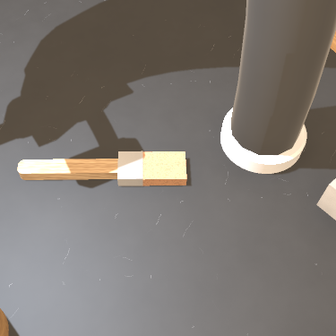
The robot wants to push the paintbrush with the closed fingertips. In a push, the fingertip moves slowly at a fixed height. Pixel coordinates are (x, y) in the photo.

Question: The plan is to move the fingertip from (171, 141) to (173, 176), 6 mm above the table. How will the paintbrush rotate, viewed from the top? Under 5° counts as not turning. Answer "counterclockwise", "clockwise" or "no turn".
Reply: clockwise
